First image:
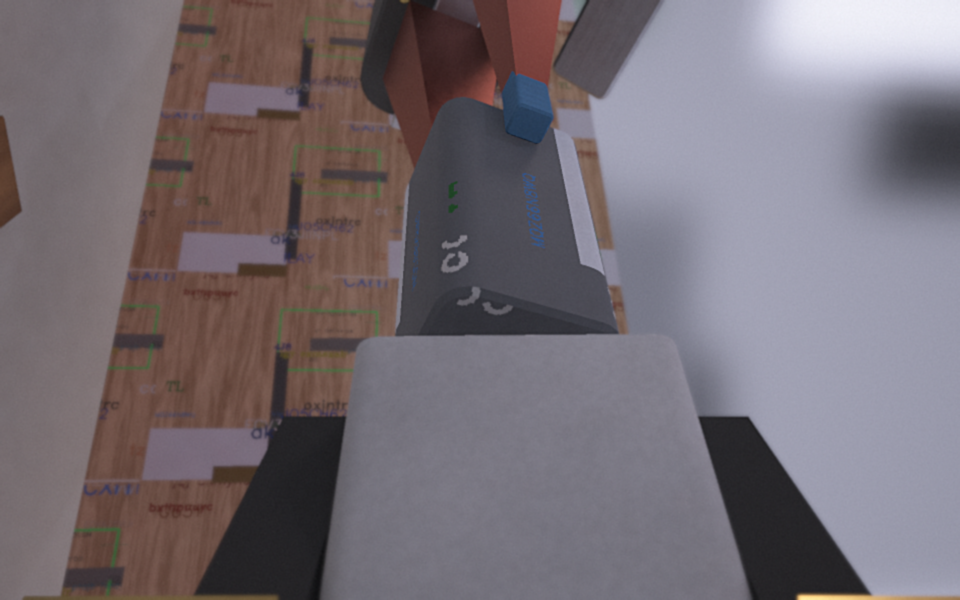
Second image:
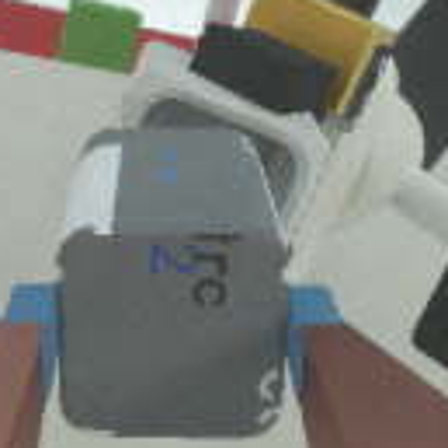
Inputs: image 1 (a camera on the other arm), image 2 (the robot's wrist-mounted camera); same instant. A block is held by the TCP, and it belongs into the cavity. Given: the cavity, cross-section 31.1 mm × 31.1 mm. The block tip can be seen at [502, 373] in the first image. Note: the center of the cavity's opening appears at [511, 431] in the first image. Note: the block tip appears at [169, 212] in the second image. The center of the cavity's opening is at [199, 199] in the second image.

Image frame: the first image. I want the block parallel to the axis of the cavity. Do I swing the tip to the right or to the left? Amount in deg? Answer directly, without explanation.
1° left
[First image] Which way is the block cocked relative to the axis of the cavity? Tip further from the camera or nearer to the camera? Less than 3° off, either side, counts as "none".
none
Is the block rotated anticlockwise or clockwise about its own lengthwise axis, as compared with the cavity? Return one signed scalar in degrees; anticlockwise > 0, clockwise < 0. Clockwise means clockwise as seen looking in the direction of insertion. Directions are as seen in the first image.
22
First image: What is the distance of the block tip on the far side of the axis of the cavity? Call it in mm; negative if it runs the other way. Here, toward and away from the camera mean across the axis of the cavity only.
5.8
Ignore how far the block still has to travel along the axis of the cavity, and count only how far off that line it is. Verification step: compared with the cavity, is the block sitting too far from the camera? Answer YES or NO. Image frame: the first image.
YES
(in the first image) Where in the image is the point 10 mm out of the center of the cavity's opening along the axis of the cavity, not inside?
[507, 375]
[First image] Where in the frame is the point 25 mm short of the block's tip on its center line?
[495, 268]
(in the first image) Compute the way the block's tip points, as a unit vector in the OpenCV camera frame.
[0.03, 0.70, -0.72]
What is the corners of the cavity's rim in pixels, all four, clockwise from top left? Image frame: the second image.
[154, 90], [308, 155], [240, 301], [92, 241]
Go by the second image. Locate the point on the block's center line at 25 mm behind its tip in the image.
[170, 259]
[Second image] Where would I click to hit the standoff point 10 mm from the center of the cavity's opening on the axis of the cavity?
[200, 214]
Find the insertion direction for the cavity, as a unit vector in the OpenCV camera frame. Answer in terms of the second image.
[0.01, -0.36, 0.93]
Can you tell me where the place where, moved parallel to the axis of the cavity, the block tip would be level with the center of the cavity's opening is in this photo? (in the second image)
[169, 189]
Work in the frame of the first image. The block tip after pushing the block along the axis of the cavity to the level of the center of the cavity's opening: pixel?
[507, 456]
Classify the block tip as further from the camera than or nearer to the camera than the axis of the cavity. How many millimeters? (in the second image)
2.1 mm nearer
